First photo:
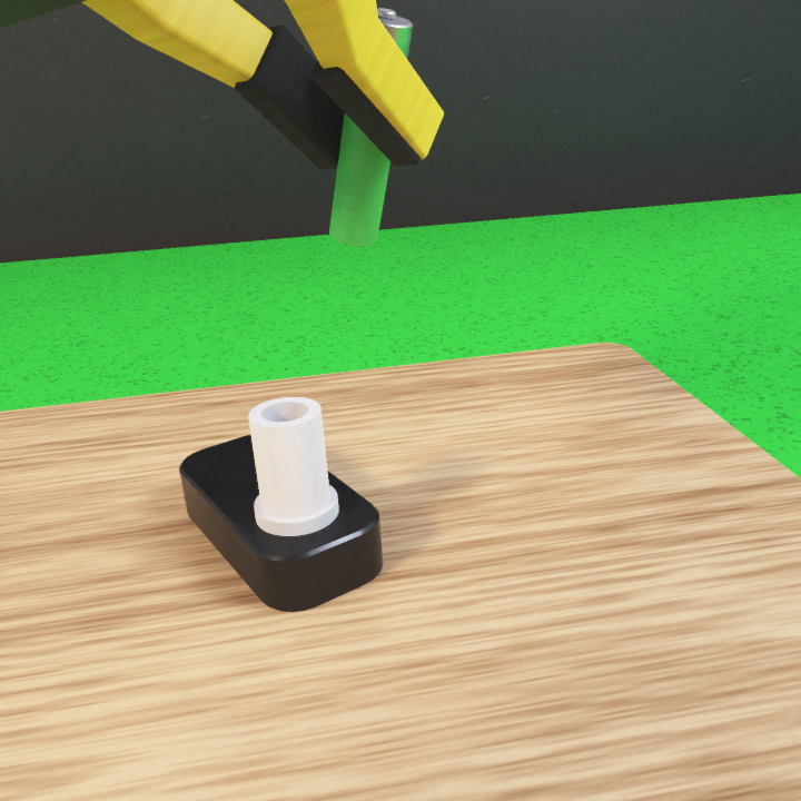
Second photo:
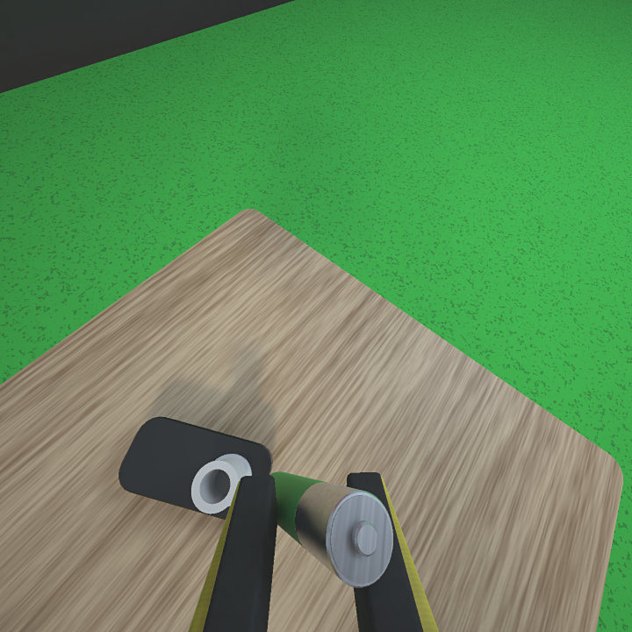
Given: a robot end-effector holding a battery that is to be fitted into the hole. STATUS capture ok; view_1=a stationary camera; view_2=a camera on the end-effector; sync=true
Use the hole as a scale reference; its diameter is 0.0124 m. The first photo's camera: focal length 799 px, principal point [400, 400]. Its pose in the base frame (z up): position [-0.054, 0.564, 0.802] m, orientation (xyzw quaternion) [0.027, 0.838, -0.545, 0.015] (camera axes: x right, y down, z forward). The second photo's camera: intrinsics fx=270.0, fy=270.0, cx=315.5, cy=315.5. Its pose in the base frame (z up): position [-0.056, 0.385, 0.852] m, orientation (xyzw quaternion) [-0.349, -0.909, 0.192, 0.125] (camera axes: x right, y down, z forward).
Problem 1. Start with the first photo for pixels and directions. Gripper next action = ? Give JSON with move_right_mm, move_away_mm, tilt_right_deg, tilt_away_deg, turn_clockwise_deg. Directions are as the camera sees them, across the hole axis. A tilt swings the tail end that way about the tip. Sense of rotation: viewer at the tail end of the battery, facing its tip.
{"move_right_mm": -20.2, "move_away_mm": 18.5, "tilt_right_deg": -11, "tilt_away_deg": 13, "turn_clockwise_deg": 0}

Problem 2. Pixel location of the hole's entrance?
[284, 411]

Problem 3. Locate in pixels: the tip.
[353, 236]

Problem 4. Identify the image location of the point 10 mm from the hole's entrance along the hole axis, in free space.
[280, 375]

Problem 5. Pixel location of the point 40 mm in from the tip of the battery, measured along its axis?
[382, 40]

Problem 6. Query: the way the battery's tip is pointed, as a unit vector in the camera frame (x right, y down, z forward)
[-0.17, 0.81, 0.56]

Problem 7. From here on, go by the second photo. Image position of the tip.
[277, 493]

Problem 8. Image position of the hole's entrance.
[215, 486]

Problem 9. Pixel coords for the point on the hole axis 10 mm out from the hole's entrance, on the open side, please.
[208, 489]

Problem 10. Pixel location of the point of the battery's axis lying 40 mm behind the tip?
[348, 529]

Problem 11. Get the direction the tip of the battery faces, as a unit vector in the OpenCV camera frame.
[-0.38, 0.41, 0.83]

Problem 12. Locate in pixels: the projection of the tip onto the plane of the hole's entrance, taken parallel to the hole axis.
[281, 476]

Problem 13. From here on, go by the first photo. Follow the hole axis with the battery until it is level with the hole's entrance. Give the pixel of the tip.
[368, 434]

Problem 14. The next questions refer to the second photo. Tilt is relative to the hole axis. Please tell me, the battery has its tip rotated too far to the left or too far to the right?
Too far to the left.

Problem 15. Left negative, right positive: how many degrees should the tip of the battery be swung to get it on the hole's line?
17°

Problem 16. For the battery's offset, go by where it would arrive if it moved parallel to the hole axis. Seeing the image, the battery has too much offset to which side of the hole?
The right

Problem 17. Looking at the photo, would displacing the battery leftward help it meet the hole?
Yes
